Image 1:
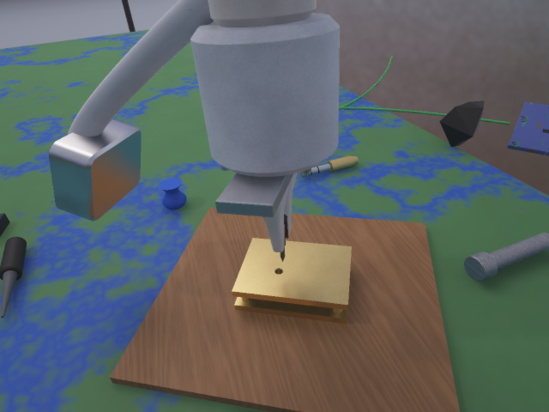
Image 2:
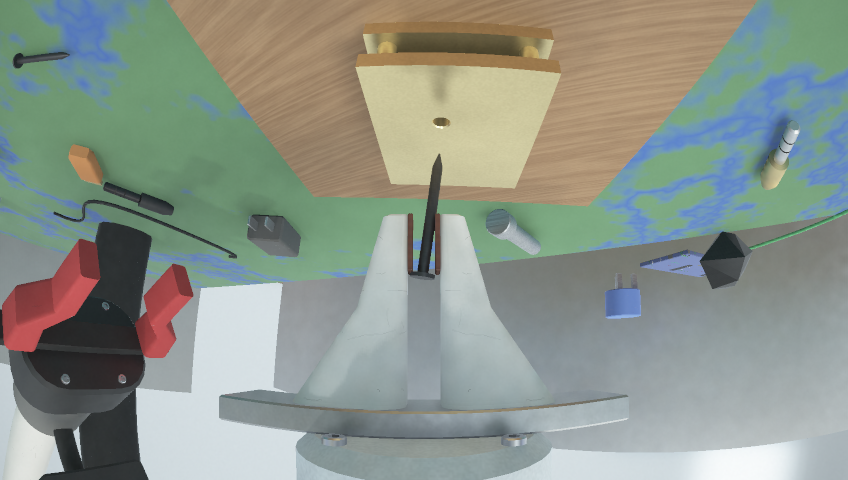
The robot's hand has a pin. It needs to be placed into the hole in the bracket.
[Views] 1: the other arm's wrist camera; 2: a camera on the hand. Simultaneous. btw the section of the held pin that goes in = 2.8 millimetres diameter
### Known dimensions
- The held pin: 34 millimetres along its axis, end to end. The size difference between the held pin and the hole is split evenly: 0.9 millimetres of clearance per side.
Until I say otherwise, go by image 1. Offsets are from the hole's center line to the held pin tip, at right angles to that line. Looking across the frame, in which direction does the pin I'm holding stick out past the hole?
To the right.

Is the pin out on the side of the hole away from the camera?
No

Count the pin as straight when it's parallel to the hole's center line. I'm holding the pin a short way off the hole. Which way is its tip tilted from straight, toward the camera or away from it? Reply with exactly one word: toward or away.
away

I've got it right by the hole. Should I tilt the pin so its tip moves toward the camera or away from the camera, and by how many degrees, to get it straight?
Tip toward the camera, 6°
